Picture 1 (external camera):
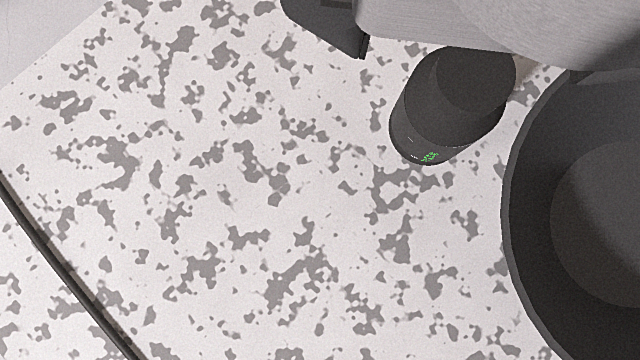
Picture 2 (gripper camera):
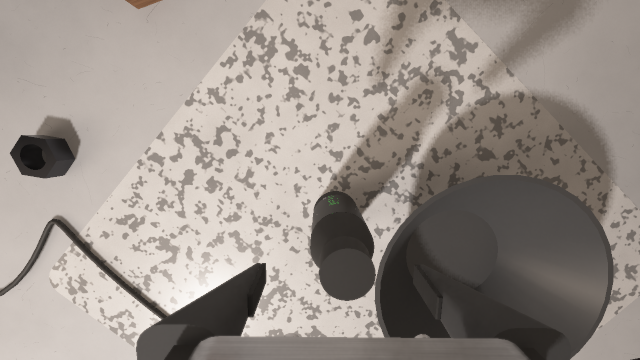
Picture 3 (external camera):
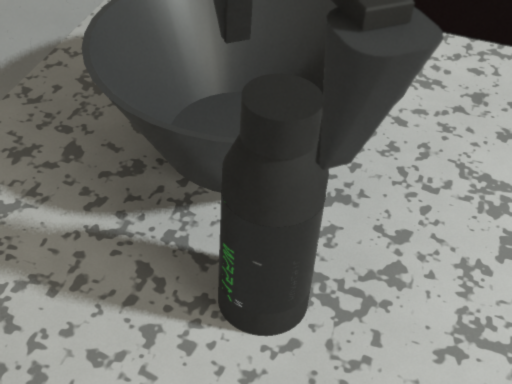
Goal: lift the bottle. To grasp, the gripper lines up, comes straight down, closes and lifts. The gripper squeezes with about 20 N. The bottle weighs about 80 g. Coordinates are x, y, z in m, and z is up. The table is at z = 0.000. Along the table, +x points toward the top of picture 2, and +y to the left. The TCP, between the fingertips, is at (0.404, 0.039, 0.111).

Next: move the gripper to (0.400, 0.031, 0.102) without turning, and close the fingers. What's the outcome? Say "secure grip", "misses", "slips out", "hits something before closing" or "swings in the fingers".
secure grip
